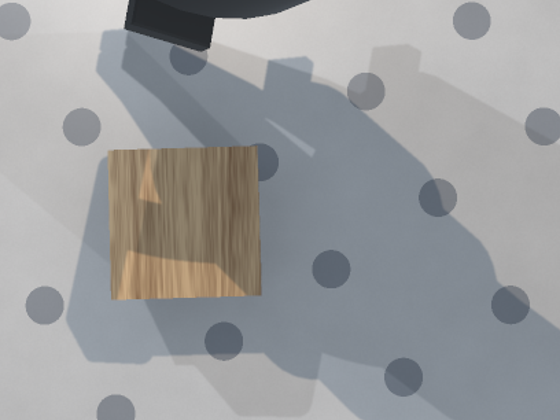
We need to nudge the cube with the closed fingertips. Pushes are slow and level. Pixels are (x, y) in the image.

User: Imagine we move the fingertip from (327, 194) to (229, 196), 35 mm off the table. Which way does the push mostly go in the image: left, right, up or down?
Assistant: left

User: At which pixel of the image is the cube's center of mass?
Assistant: (192, 223)

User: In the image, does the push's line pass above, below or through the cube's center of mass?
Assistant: Above it

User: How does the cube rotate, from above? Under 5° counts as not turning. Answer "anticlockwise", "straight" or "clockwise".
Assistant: anticlockwise
